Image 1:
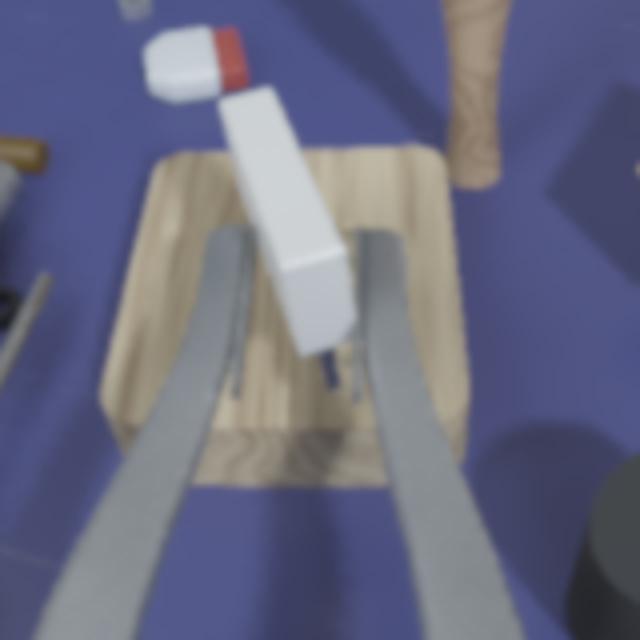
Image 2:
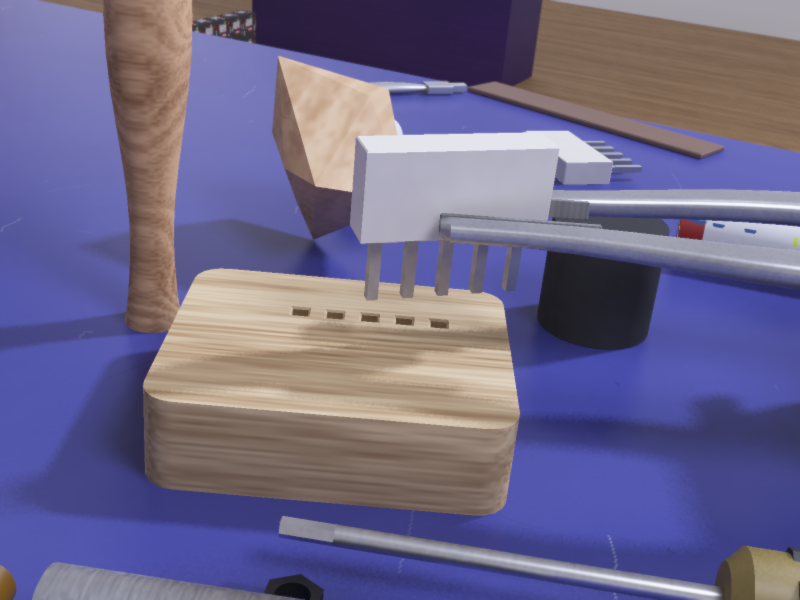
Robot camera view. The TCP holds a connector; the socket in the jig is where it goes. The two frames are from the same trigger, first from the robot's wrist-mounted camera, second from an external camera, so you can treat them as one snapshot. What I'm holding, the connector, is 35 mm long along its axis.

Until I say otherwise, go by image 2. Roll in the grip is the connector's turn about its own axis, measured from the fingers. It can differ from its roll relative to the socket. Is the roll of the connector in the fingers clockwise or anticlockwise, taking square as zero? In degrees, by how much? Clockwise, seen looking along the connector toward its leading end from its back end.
anticlockwise, 18 deg
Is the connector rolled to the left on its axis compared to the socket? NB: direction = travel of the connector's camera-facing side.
no
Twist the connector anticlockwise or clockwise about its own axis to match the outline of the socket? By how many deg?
clockwise, 18 deg
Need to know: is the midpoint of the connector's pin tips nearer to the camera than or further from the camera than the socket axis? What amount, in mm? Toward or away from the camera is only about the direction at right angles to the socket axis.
nearer, 7.1 mm
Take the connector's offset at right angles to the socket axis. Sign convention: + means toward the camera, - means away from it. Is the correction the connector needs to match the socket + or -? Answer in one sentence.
The correction is -.
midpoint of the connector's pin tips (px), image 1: (305, 315)
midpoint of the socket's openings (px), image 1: (352, 291)
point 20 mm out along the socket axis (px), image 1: (347, 218)
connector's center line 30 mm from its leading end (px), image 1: (279, 192)
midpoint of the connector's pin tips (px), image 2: (441, 293)
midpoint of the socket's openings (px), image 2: (369, 317)
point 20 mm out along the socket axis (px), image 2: (376, 236)
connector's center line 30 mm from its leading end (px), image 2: (456, 165)
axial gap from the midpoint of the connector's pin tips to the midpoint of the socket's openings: 11.1 mm
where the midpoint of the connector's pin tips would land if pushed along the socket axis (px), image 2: (435, 337)
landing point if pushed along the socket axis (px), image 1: (310, 354)
